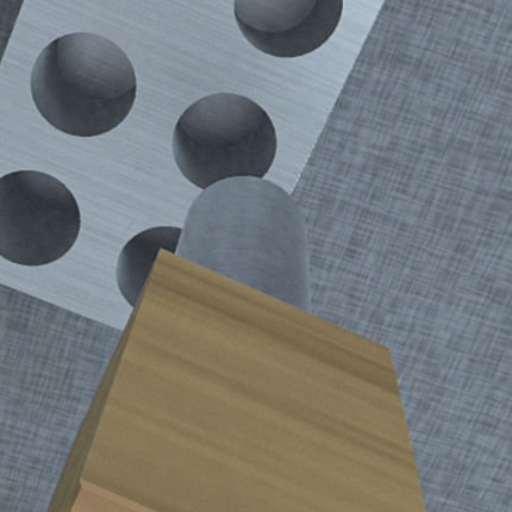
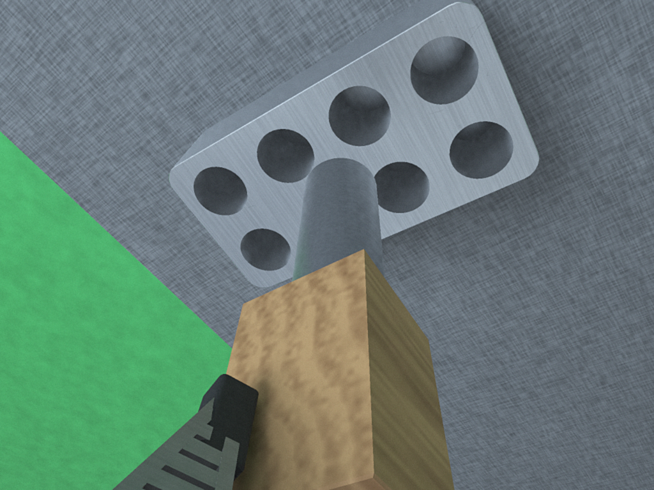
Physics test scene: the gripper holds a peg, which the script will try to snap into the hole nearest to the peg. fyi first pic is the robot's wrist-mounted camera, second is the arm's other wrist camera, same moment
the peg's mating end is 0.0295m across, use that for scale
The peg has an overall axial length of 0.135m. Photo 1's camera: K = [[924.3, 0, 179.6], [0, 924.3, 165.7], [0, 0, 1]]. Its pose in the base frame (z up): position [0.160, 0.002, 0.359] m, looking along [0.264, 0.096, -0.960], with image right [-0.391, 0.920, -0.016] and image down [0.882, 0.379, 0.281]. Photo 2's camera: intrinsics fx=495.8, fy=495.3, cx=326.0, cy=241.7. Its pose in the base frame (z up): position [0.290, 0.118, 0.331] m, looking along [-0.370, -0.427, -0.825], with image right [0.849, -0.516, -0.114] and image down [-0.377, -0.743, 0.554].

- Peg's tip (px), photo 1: (244, 234)
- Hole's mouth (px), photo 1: (224, 144)
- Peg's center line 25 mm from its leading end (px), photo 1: (239, 275)
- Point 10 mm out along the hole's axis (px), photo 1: (225, 152)
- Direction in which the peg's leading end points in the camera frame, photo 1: [0.11, -0.29, 0.95]
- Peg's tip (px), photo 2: (340, 190)
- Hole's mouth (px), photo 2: (359, 117)
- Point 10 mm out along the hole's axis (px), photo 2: (358, 123)
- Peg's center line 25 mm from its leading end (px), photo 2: (339, 224)
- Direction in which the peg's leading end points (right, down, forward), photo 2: [0.03, -0.60, 0.80]
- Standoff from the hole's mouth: 88.5 mm
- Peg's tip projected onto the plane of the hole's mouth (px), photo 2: (355, 116)
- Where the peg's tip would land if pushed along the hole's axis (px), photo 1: (231, 140)
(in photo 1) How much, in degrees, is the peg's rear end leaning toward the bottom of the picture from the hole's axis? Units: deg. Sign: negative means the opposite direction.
+0.4
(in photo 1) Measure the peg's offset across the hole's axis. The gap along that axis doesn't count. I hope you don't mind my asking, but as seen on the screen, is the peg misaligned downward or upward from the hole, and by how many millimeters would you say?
Upward, 1.1 mm
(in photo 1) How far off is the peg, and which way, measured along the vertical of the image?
1.1 mm toward the top
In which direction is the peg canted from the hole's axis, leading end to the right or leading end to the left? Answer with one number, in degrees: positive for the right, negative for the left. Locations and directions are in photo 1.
+5.4
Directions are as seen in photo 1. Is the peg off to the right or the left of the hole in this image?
The right
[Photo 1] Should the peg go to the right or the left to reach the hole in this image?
The left
